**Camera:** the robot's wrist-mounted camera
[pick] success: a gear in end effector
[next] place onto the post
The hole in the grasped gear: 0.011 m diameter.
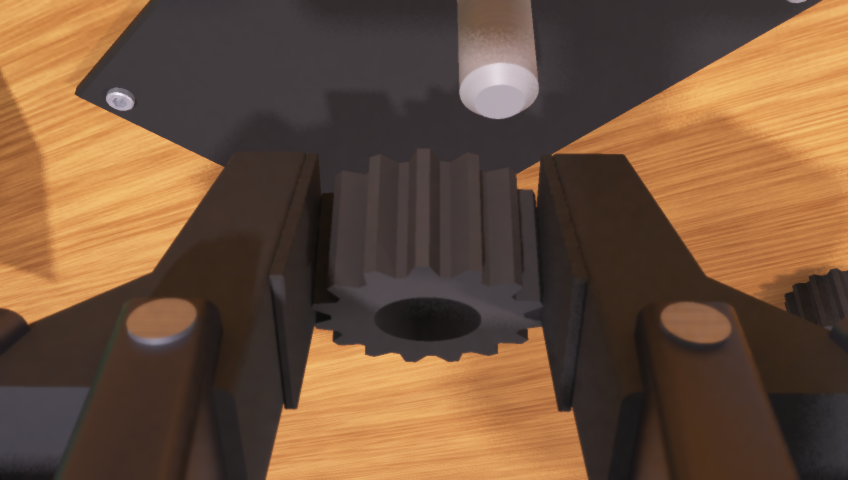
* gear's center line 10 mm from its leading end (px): (427, 294)

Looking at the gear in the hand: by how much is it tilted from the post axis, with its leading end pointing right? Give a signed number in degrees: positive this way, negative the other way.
0
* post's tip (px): (499, 102)

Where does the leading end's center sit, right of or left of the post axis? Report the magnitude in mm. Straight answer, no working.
left, 8 mm

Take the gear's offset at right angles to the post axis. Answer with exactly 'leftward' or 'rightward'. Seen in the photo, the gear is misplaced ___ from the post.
leftward

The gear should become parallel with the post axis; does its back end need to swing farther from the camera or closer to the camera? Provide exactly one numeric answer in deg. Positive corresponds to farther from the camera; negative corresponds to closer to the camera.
-2

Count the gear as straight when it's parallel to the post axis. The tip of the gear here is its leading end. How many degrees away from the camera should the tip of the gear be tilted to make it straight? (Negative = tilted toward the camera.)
2°
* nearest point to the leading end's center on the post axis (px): (504, 180)
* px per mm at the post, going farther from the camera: 6.1

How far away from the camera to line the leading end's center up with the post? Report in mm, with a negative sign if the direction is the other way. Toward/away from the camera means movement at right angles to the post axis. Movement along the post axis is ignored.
-6
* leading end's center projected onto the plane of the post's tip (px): (428, 136)
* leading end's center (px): (428, 212)
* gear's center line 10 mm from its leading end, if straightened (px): (428, 292)
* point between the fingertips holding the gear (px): (429, 212)
